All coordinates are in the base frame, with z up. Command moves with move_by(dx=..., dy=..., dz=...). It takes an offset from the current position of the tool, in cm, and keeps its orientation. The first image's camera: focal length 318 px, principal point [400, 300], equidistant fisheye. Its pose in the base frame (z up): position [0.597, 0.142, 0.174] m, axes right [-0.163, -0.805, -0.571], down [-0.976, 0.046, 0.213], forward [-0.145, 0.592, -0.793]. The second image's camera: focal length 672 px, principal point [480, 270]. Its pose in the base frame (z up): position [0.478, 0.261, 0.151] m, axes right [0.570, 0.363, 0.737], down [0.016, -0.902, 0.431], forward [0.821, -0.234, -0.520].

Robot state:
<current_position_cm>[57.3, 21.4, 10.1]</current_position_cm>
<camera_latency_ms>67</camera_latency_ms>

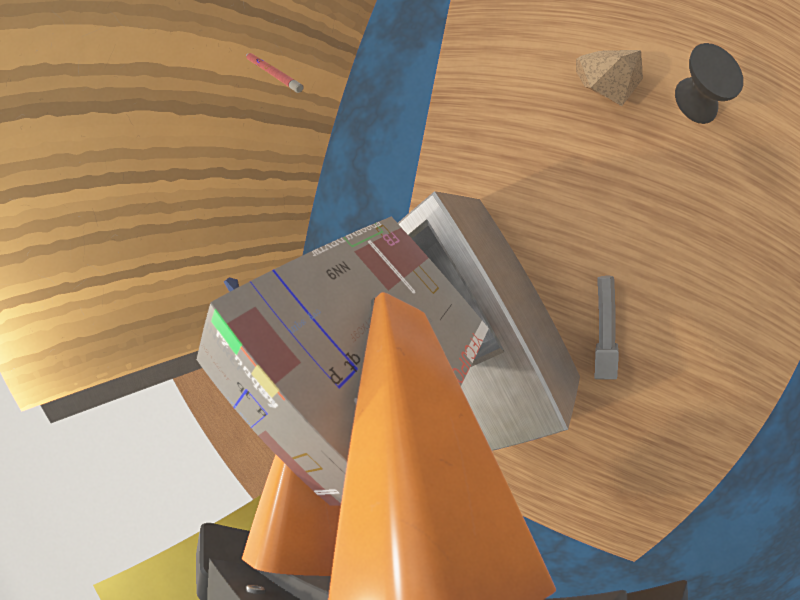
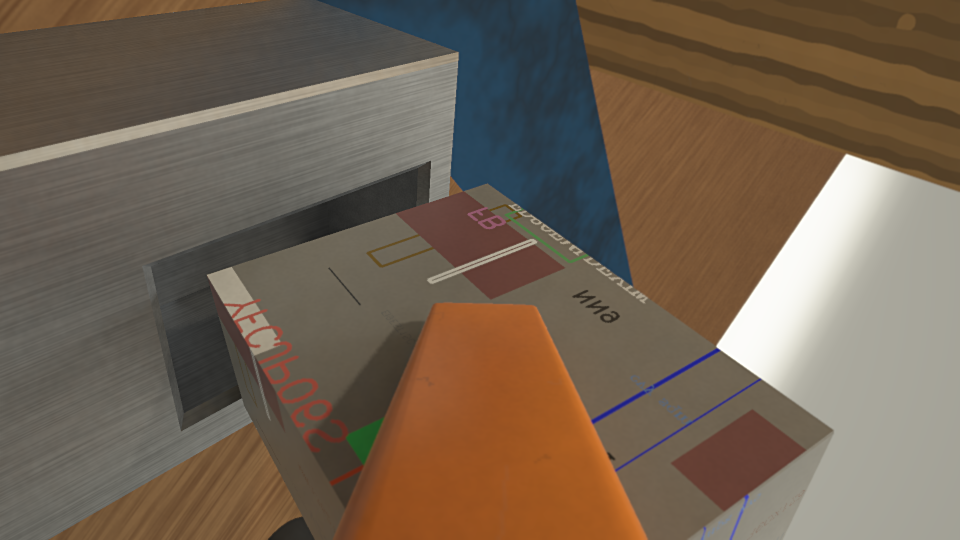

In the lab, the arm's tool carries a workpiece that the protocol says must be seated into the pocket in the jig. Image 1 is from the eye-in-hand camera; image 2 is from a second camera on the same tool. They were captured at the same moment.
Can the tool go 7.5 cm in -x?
move_by(dx=-7.5, dy=0.0, dz=0.0)

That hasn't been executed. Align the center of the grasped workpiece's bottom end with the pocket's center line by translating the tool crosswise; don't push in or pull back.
move_by(dx=-0.7, dy=-0.3, dz=0.0)
